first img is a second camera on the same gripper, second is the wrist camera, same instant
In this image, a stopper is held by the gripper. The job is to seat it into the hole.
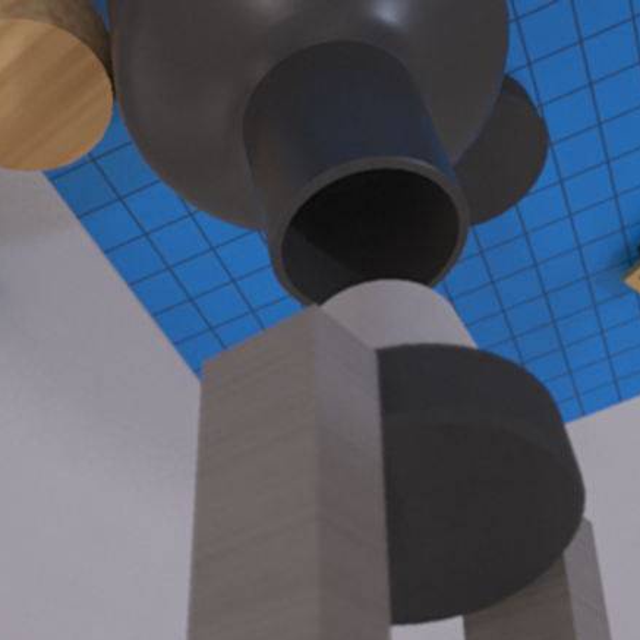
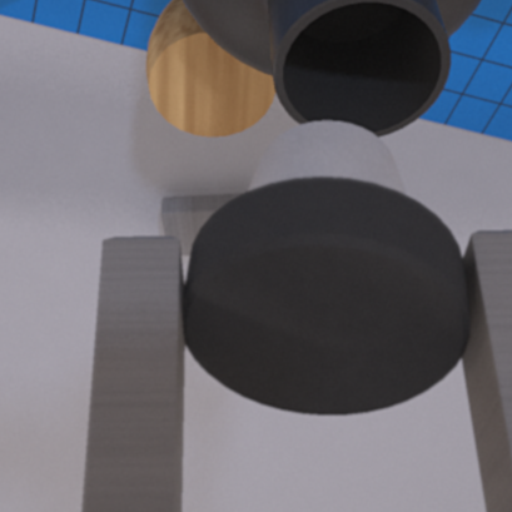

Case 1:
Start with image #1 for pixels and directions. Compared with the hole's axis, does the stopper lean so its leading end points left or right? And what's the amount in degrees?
4° right
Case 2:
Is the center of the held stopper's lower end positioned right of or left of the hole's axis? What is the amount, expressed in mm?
2.9 mm left
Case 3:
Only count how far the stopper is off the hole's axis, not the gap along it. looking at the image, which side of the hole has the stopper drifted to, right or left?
left
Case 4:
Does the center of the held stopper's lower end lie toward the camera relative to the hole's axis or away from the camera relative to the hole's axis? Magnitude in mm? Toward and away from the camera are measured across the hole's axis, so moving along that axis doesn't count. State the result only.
8.1 mm toward
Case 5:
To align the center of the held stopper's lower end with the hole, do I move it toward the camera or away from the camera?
Away
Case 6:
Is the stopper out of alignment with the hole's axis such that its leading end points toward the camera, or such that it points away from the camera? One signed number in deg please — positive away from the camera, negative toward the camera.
4
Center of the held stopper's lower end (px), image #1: (381, 343)
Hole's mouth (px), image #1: (370, 243)
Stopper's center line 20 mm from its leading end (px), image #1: (402, 451)
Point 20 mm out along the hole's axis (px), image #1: (399, 331)
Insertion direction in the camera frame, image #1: [-0.17, -0.75, 0.64]
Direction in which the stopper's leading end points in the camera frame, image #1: [-0.09, -0.72, 0.69]
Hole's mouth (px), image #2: (361, 72)
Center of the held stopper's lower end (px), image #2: (327, 174)
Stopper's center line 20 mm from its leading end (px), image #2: (324, 267)
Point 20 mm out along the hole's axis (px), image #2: (374, 141)
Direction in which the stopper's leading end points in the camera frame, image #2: [0.09, -0.72, 0.68]
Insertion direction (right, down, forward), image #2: [-0.01, -0.70, 0.71]
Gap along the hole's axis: 28.8 mm
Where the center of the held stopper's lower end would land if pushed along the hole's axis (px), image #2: (314, 69)
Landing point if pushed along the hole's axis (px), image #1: (341, 211)
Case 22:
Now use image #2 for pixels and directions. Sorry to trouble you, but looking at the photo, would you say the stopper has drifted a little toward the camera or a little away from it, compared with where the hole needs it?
toward
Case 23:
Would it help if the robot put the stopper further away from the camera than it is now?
Yes
